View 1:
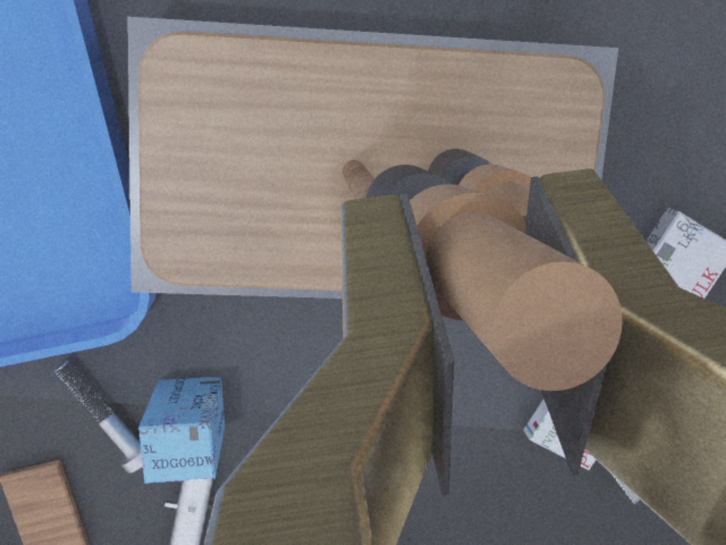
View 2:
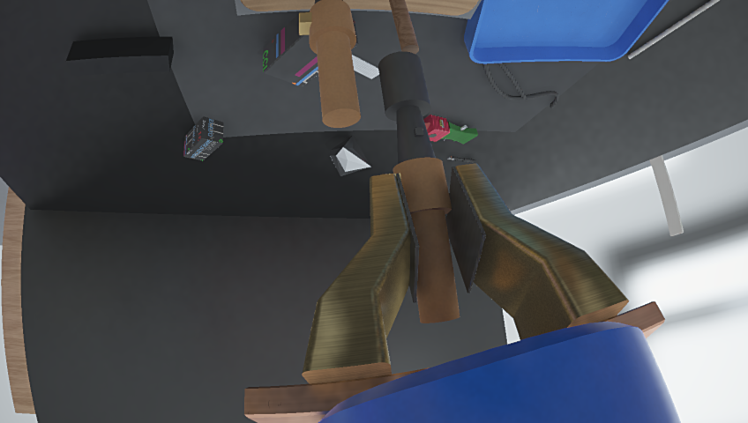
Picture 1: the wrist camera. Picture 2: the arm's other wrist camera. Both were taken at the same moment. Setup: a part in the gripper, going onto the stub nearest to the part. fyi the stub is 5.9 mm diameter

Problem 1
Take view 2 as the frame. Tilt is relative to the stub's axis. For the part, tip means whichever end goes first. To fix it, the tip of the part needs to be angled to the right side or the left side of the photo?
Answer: It needs to be angled to the left side.
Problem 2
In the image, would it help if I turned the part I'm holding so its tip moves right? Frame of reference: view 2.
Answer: No
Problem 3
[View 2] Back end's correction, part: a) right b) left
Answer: a
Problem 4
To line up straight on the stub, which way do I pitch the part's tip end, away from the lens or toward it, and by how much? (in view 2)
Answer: Away from the lens, 2°
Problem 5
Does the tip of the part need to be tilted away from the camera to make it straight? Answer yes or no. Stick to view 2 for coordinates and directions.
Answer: yes
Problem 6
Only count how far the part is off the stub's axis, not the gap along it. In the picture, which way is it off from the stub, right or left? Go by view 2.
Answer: left
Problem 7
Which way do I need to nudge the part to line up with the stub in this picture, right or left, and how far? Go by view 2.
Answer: Right, 4.6 mm
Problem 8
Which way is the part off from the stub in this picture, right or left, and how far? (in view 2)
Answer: Left, 4.6 mm
